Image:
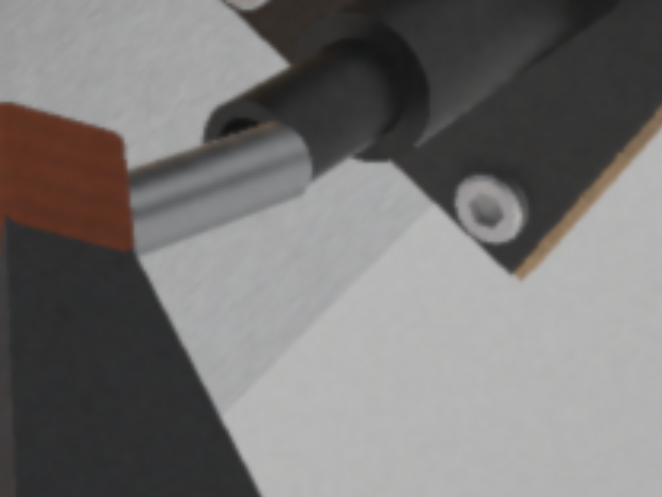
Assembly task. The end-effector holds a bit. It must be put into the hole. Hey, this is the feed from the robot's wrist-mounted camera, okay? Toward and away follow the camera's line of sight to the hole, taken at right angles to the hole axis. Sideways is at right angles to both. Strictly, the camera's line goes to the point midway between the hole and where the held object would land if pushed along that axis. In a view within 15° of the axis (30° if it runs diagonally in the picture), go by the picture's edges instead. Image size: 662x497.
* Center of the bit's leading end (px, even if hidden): (285, 159)
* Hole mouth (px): (249, 154)
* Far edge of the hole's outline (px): (225, 169)
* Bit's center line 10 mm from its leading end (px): (180, 196)
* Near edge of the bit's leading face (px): (305, 147)
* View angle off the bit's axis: 42.5°
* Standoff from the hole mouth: 5.5 mm
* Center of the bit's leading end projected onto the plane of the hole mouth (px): (329, 132)
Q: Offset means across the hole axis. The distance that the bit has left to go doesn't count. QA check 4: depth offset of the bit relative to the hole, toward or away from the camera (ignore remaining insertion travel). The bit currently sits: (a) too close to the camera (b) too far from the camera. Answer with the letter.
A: a
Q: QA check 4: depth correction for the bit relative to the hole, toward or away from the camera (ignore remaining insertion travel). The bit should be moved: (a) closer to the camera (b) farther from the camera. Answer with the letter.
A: b
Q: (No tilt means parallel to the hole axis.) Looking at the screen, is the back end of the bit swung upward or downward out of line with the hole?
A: upward
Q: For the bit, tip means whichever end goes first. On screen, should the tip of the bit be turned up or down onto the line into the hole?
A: up
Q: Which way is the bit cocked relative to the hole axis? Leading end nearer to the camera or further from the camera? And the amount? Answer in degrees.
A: 2.9° nearer
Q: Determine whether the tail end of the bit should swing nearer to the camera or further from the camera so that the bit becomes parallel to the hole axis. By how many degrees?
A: 2.9° nearer
